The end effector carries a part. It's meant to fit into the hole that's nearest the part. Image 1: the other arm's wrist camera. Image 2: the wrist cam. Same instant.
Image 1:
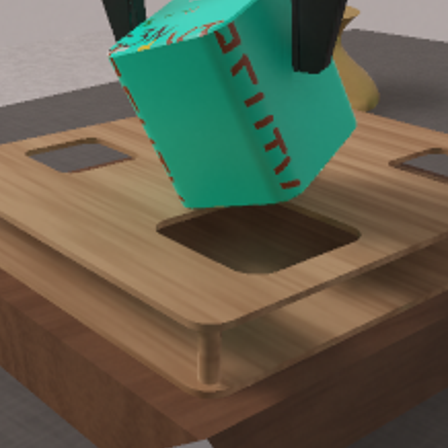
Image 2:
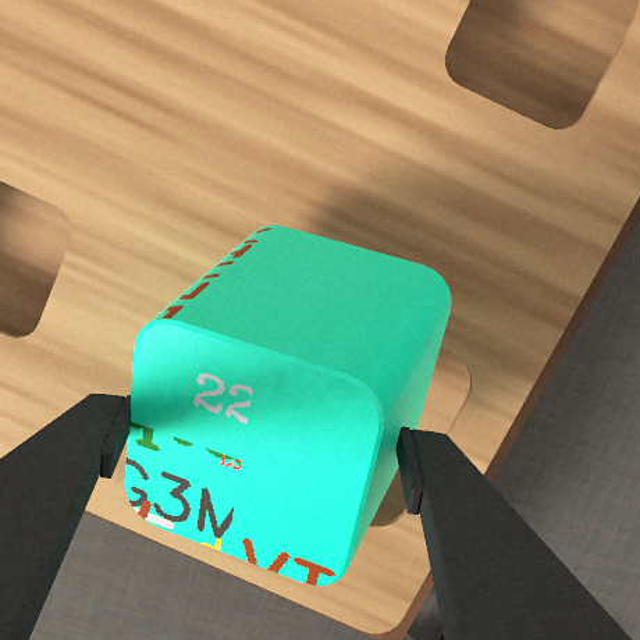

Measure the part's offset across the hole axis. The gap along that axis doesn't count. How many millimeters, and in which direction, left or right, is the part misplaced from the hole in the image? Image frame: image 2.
4.4 mm, left
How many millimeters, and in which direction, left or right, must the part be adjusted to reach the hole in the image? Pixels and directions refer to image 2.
4.4 mm, right
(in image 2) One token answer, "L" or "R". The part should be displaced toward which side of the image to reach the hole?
R
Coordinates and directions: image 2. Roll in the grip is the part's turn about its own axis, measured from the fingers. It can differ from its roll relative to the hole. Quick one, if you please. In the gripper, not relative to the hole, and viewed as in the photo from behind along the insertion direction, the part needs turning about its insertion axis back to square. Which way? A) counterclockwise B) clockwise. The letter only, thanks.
A
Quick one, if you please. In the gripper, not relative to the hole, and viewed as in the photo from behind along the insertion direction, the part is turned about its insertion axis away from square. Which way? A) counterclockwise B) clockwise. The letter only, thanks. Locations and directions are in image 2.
B
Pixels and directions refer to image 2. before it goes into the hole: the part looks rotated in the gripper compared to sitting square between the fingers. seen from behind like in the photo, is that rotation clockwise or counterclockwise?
clockwise
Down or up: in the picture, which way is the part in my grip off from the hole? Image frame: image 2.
up
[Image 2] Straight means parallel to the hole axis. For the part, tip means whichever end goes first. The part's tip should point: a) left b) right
a
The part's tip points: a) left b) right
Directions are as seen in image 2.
b
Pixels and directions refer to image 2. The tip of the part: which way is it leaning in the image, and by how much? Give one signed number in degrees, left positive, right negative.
-20°
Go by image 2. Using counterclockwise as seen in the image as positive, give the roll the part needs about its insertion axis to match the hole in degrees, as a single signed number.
-13
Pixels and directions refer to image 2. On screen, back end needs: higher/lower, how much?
Higher, 14°
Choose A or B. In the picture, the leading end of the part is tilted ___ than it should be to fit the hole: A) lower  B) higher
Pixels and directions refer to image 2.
B
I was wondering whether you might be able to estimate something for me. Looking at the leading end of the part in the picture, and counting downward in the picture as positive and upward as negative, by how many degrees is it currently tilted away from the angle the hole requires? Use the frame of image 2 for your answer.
-14°
